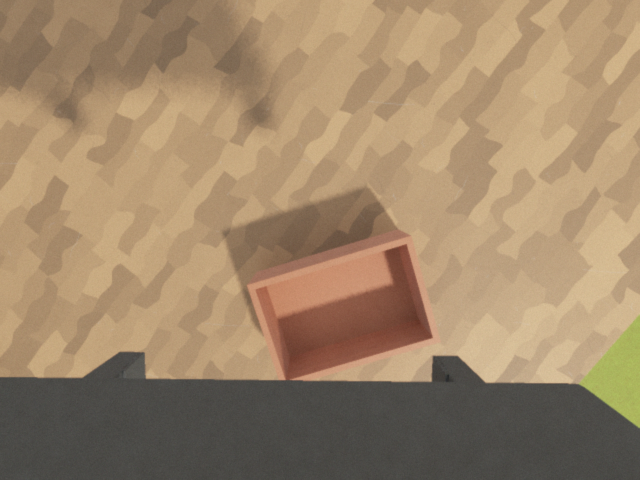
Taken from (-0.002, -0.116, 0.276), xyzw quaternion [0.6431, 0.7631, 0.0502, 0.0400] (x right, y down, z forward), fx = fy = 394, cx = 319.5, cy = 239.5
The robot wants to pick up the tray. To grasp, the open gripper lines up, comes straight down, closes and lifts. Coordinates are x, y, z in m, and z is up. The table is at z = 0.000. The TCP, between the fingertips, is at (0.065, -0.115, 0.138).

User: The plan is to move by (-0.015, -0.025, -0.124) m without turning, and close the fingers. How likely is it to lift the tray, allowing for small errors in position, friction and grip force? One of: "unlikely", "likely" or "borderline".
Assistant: borderline

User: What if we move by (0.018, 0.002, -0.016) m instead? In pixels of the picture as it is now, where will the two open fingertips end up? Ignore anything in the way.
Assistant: (161, 393) and (415, 396)

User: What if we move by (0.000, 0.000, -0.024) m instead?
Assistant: (170, 342) and (415, 345)

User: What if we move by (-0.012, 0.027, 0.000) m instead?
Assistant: (224, 350) and (511, 353)

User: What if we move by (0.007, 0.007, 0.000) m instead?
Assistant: (161, 388) and (445, 391)
